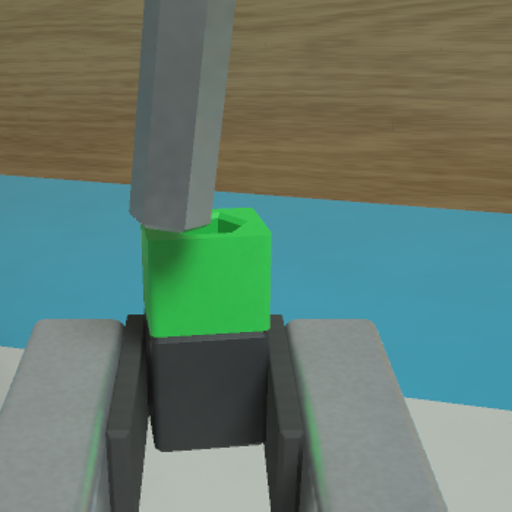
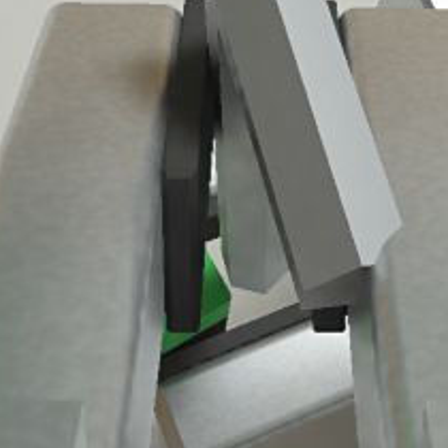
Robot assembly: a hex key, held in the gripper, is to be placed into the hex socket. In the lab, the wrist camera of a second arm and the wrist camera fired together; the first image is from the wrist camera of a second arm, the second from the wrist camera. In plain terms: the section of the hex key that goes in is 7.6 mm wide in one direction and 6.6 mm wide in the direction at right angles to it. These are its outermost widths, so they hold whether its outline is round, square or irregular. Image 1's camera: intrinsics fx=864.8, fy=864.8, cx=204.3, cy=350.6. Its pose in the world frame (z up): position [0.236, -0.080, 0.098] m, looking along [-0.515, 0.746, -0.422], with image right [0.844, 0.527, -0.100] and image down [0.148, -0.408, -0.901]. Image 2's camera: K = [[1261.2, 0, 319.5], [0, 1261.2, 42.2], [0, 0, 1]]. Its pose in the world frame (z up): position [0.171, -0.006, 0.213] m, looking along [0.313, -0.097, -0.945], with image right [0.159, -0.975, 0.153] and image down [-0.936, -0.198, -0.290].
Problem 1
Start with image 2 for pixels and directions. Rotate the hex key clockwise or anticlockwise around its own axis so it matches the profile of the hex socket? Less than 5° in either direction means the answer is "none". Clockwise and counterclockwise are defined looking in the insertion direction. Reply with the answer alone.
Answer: Anticlockwise

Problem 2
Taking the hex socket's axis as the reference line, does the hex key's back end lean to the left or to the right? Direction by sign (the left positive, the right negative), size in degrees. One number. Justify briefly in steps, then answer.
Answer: Tip at (255, 262)
50 mm back along its center line: (257, 54)
If it were straight, that would be at (288, 123)
The difference has a component of 31.3 px to the left
At about 13.84 px/mm, that's 31.3 / 13.84 = 2.3 mm
Its back end leans asin(2.3 / 50) = 3° that way, so its tip points to the right
Final answer: 3

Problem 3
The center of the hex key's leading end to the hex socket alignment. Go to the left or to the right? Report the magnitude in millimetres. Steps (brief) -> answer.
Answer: Tip at (255, 262), hex socket at (161, 274)
Gap along the axis ≈ 2.7 mm
Pushed straight in, it lands at (254, 267)
Its miss has a component of 92.4 px to the right
Scale that way ≈ 9.15 px/mm
Offset = 92.4 / 9.15 = 10.1 mm
Final answer: Left, 10.1 mm

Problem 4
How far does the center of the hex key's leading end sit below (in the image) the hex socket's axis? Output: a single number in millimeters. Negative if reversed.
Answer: -1.0

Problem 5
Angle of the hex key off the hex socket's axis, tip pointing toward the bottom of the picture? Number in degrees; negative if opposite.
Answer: 6

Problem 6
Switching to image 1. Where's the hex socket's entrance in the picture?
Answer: (203, 223)

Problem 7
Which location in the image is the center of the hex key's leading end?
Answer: (169, 222)

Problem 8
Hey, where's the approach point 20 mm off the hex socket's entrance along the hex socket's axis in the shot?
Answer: (200, 15)

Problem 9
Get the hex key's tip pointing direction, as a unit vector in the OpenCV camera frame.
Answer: [-0.11, 0.91, 0.40]

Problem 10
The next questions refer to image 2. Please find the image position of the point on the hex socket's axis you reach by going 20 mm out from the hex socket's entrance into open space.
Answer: (156, 234)

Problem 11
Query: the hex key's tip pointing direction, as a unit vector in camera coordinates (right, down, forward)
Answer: [-0.05, 0.46, 0.89]

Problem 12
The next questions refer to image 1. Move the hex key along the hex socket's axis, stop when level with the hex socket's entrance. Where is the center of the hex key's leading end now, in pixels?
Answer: (169, 250)

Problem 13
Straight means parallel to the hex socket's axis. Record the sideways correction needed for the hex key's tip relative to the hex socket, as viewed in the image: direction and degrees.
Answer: Right, 7°
